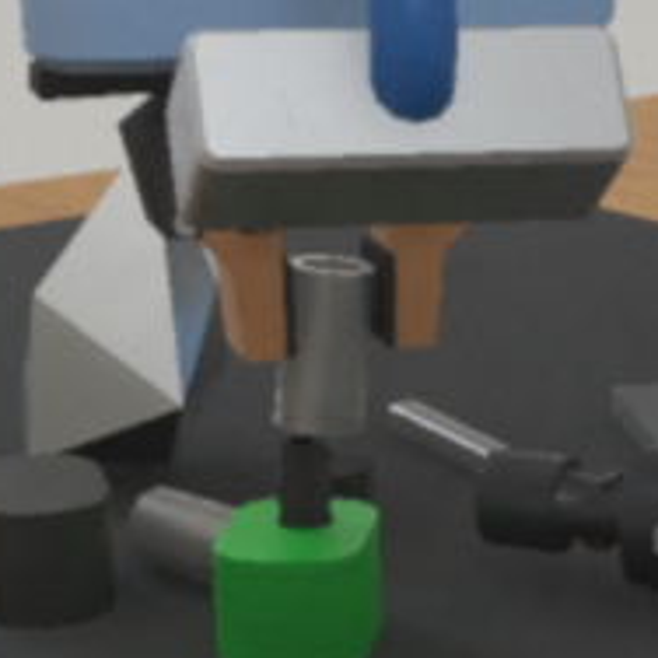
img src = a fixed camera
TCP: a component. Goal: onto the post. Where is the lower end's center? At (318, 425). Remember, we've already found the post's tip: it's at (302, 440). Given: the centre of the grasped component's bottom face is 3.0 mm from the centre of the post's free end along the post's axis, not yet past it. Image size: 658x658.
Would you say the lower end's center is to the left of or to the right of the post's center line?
right
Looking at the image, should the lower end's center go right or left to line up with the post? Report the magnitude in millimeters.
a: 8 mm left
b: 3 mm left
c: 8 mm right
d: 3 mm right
b
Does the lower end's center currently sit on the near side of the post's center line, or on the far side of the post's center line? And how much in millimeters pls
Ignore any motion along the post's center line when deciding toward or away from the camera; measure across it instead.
Hard to tell from this view: probably between 7 mm to the near side and 5 mm to the far side. I'd look again from closer, or from another side.
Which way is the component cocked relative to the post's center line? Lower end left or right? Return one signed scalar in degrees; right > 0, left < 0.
-6
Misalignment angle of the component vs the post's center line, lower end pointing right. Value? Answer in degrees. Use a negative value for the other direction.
-6
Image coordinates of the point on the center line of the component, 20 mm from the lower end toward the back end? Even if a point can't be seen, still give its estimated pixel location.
(326, 332)
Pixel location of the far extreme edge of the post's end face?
(302, 433)
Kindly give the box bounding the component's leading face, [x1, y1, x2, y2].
[275, 414, 361, 437]
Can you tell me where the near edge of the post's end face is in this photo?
(302, 446)
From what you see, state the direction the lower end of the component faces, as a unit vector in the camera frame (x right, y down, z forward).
[-0.08, 0.95, 0.29]
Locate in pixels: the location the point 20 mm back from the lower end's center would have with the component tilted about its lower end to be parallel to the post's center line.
(315, 333)
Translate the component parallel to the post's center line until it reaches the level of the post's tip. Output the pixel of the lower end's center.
(318, 439)
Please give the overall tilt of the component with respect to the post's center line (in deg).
7
